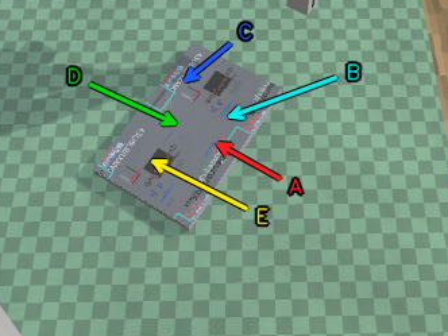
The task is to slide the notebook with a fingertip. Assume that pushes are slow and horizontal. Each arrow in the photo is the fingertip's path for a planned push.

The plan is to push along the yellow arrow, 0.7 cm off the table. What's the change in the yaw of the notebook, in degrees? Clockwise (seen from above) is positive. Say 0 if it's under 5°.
34
